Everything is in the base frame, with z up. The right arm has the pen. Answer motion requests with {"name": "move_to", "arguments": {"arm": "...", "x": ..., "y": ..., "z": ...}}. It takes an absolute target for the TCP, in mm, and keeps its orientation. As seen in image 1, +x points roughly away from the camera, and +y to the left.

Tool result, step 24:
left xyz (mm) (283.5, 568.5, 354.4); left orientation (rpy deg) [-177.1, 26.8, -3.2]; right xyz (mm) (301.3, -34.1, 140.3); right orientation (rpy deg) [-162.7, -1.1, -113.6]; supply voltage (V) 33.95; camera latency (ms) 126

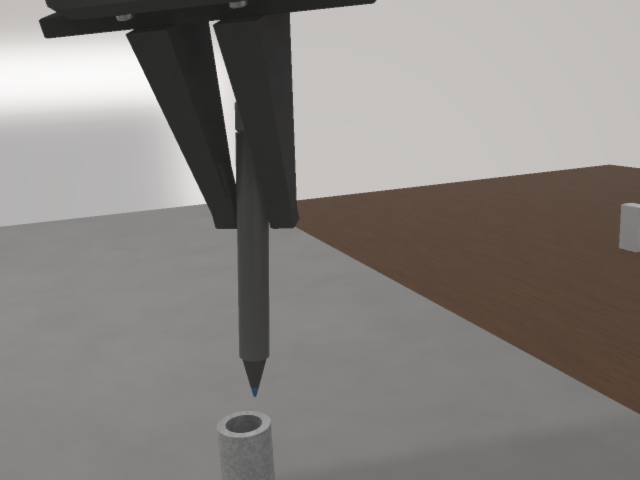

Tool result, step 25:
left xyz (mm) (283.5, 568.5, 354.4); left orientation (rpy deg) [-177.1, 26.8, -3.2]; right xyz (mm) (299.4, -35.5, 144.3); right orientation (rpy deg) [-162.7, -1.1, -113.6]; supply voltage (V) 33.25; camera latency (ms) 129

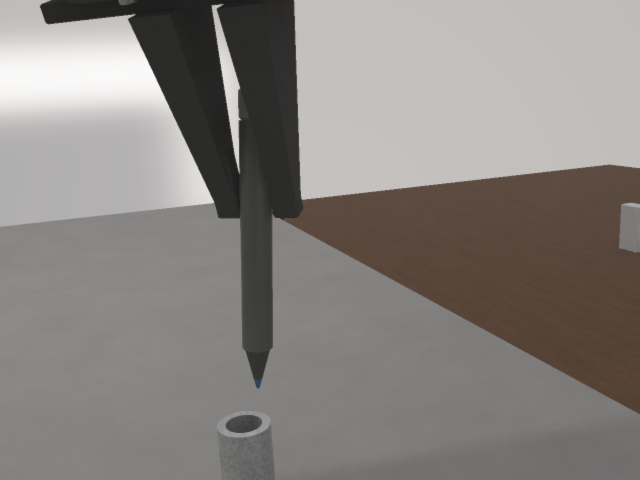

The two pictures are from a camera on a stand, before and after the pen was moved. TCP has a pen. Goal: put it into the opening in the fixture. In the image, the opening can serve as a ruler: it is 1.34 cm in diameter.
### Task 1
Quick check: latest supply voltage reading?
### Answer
33.25 V
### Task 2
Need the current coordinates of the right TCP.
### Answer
(299.4, -35.5, 144.3)
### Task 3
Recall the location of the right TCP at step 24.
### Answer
(301.3, -34.1, 140.3)
